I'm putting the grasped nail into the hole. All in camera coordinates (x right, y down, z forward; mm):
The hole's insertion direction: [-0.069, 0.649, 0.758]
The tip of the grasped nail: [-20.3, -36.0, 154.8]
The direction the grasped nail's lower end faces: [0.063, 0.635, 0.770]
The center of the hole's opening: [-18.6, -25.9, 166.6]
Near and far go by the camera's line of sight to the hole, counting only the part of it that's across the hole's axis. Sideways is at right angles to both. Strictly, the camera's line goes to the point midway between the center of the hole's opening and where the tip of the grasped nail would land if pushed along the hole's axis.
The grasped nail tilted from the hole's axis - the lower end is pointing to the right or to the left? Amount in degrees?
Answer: Right, 8°

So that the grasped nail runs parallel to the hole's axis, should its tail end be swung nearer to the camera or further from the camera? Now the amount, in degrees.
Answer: 0°

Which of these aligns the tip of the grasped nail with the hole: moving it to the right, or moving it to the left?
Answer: Right
